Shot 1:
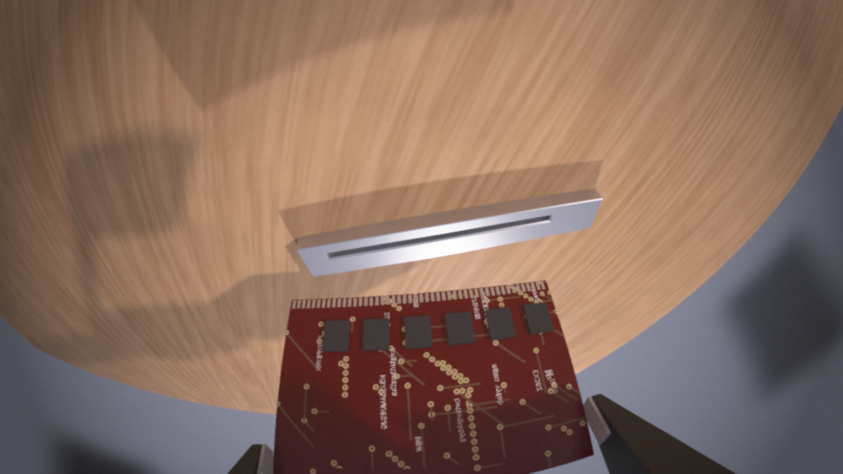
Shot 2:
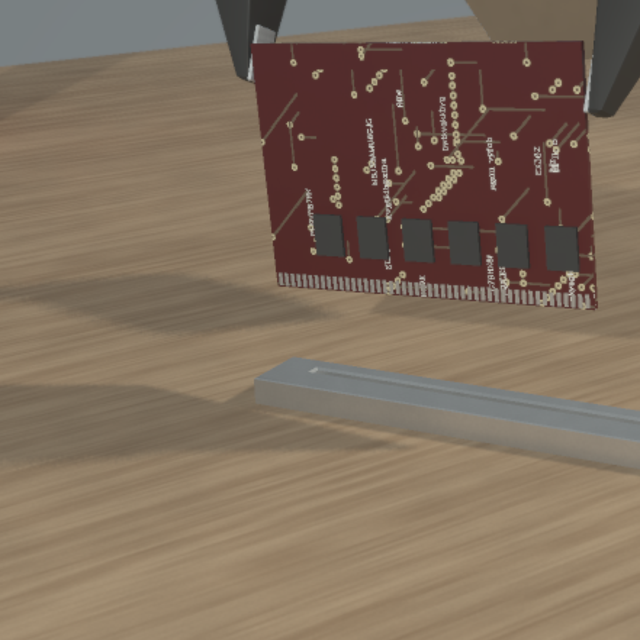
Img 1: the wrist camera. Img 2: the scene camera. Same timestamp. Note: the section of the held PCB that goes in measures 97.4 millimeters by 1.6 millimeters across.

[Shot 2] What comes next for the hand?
Tilt the held PCB's rear end 4° to the right and 2° nearer to the camera, pivoting on its leading end. Turn it 3° anticlockwise, as seen from its rear end. Move the held PCB 11.7 mm to the right and 6.7 mm nearer to the camera. Then push it straight in.
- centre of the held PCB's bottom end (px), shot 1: (419, 293)
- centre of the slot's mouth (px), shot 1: (442, 237)
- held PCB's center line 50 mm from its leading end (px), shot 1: (430, 434)
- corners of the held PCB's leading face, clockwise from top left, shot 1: (297, 299), (539, 280), (538, 282), (299, 301)
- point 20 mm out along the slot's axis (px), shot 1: (452, 276)
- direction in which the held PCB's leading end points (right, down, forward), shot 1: [-0.07, -0.74, 0.66]
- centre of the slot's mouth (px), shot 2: (475, 395)
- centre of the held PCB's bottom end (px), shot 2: (429, 297)
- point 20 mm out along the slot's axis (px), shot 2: (474, 323)
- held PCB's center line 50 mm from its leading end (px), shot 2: (413, 108)
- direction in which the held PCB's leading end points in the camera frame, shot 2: [0.07, 0.95, 0.30]
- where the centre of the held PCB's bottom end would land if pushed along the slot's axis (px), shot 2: (431, 387)
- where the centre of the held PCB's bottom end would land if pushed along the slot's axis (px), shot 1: (410, 241)
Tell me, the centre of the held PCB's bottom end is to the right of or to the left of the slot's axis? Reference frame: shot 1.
left
